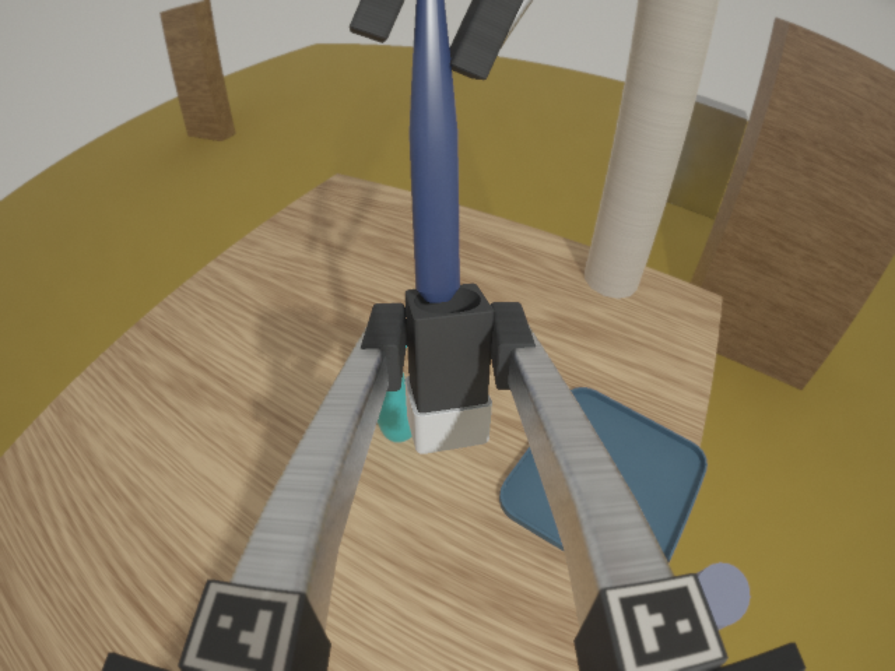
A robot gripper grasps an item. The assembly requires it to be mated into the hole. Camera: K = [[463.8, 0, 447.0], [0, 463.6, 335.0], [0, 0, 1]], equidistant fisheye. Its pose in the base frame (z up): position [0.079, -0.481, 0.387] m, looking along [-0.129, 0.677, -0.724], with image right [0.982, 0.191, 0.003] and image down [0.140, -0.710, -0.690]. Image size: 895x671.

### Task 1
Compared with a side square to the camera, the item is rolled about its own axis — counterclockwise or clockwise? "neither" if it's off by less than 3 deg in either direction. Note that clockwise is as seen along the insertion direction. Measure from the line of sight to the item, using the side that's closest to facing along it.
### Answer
counterclockwise
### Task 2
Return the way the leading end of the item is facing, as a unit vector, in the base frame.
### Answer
[0.09, -0.33, -0.94]
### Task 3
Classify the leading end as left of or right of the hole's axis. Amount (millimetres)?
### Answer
left, 3 mm
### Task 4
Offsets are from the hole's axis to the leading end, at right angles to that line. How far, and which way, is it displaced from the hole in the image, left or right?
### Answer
3 mm left
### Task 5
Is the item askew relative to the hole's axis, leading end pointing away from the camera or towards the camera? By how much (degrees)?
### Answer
towards, 5 deg
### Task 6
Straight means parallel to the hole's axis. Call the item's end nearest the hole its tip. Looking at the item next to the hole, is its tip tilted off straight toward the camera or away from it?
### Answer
Its tip is tilted off toward the camera.
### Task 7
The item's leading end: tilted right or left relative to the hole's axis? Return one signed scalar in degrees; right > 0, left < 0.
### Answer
1
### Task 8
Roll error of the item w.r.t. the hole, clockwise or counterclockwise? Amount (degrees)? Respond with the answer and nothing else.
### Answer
clockwise, 2 deg
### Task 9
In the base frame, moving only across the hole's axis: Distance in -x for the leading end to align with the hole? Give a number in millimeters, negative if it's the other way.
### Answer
-3
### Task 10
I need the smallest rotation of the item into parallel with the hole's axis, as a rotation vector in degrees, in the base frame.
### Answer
[5, 2, 0]
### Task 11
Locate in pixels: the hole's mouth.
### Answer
(447, 299)
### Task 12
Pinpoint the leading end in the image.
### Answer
(438, 298)
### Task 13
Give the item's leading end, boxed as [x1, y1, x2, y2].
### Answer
[425, 295, 451, 302]
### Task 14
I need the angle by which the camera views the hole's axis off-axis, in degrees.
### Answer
63 deg
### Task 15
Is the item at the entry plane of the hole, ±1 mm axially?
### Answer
yes
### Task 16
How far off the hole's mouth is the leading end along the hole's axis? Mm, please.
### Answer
0 mm
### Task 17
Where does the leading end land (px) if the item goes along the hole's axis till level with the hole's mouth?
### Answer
(438, 300)
